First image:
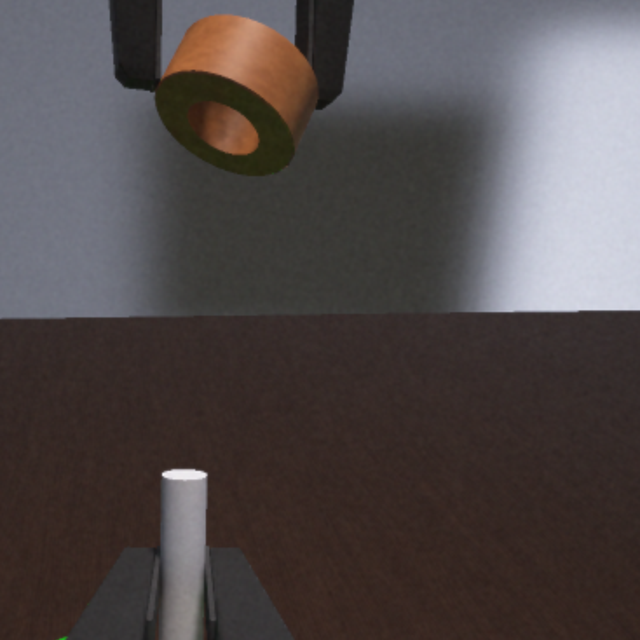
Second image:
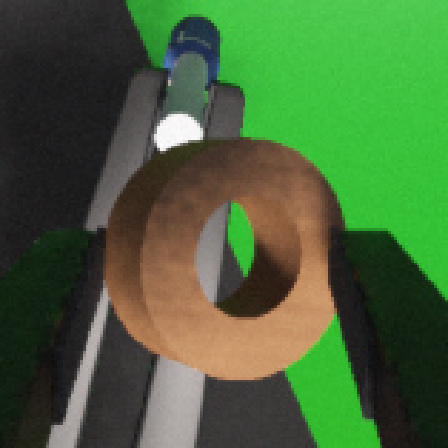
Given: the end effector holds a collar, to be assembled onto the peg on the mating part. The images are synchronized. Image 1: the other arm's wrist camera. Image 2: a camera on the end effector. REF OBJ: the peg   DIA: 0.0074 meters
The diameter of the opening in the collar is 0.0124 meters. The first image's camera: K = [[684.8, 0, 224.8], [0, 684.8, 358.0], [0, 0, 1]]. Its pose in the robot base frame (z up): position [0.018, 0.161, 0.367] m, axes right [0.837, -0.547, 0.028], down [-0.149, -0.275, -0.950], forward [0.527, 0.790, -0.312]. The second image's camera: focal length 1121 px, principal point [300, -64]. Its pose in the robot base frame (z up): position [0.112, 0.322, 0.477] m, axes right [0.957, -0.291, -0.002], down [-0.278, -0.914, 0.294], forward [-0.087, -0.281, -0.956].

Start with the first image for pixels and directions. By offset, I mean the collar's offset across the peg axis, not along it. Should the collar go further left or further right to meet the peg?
left

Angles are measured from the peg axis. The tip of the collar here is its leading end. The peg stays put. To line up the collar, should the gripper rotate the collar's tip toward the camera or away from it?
Rotate the tip 19.3° away from the camera.

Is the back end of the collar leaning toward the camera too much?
No

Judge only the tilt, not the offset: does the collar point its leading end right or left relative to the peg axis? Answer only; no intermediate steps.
Left

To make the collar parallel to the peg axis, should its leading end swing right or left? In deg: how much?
21.9° right
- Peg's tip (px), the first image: [184, 474]
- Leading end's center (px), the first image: [222, 129]
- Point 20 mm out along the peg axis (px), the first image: [187, 352]
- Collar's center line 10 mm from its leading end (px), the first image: [246, 80]
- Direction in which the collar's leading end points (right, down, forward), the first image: [-0.38, 0.88, -0.27]
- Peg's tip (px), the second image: [178, 137]
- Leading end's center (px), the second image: [204, 248]
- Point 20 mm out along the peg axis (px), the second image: [173, 169]
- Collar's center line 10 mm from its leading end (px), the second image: [245, 255]
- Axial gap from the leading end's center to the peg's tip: 56 mm
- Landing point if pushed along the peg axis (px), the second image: [210, 134]
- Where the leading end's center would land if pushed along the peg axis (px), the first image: [214, 472]

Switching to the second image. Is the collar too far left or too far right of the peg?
right

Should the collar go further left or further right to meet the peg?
left

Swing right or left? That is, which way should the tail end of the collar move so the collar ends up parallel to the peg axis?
Left

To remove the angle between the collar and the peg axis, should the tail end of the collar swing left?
Yes
